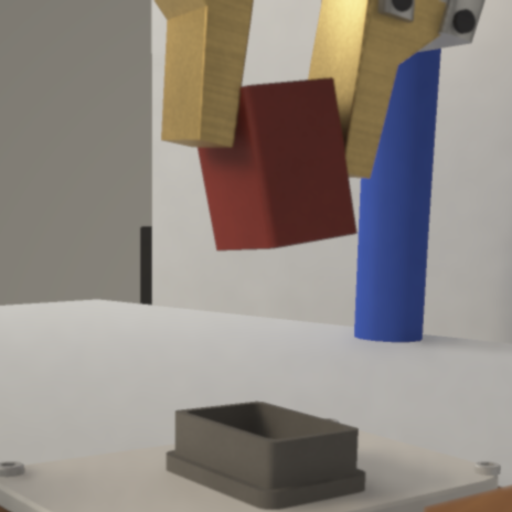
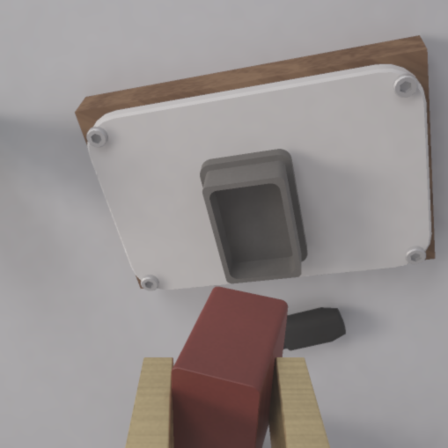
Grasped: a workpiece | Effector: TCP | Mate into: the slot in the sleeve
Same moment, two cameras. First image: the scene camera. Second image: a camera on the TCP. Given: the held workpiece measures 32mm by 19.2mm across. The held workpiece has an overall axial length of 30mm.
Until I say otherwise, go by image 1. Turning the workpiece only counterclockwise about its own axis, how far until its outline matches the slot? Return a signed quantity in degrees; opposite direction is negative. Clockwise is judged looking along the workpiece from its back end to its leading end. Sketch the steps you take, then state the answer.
Across its leading end, its midline runs from (241, 250) to (325, 235)
Matched to the slot, that would run from (246, 249) to (319, 236)
So it's rolled about 14° clockwise
=> 14

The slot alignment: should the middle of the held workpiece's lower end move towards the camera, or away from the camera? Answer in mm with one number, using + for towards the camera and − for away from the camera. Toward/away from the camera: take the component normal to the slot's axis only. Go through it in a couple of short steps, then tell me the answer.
Image 1: leading end at (284, 242), slot at (264, 419)
Image 2: leading end at (246, 341), slot at (253, 234)
Let g be the gap along the axis, d the offset away from image 1's camera, and s the offset to the right in image 1
s ≈ 3.1 mm
In image 1 it looks 36.8 mm out along the axis: 0.98 g + 0.21 d = 36.8
In image 2 it looks 27.8 mm out along the axis: 0.58 g - 0.75 d + 0.31 s = 27.8
Solving: g = 38.8 mm, d = -5.8 mm
=> -5.8

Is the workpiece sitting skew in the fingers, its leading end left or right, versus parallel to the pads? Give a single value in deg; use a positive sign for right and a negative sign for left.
18

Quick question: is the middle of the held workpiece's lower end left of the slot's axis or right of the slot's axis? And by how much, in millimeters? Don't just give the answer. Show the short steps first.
Leading end at (284, 242), slot at (264, 419)
Gap along the axis ≈ 38.8 mm
Pushed straight in, it lands at (279, 425)
Its miss has a component of 14.5 px right
Scale that way ≈ 4.61 px/mm
Offset = 14.5 / 4.61 = 3.1 mm
=> right, 3.1 mm

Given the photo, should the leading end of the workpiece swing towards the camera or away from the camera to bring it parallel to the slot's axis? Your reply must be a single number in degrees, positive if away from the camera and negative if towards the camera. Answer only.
-1

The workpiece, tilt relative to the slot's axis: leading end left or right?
right

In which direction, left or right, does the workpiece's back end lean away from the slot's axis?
left
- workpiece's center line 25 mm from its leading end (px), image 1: (262, 117)
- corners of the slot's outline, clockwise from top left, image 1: (182, 411), (258, 402), (351, 428), (273, 440)
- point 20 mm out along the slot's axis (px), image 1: (267, 329)
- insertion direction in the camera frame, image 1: [-0.05, 0.98, 0.21]
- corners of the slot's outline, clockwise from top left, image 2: (207, 191), (278, 182), (296, 273), (231, 279)
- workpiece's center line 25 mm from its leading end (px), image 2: (218, 414)
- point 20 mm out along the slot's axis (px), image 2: (249, 275)
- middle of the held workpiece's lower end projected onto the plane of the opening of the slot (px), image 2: (254, 250)

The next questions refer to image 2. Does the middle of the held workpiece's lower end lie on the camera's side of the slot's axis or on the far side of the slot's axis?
far side

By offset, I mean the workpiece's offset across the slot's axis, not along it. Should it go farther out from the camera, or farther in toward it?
Farther in toward the camera, 6.3 mm.
